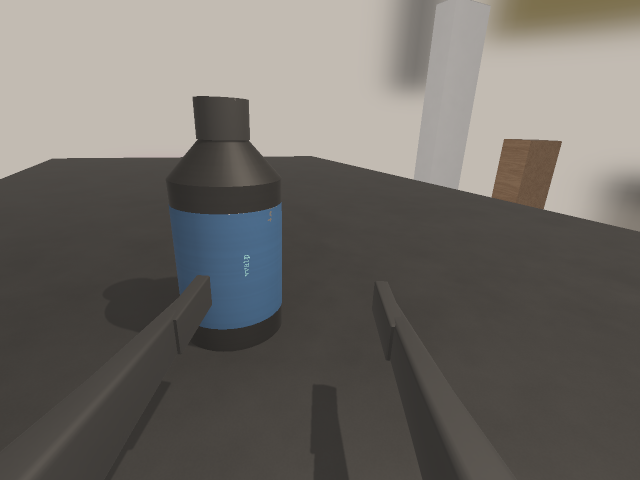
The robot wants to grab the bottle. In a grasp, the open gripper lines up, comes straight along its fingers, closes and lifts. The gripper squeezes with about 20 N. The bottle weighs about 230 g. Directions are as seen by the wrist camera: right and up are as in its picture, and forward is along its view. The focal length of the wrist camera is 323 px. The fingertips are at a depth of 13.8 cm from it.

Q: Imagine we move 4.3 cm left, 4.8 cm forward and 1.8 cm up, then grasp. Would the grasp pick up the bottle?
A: Yes

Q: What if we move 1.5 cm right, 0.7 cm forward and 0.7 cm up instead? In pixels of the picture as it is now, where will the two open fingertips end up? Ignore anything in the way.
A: [249, 272] and [403, 277]

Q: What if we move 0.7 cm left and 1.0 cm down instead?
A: [196, 314] and [357, 319]

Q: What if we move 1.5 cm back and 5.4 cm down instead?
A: [198, 438] and [379, 443]

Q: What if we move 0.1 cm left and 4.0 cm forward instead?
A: [233, 279] and [359, 283]
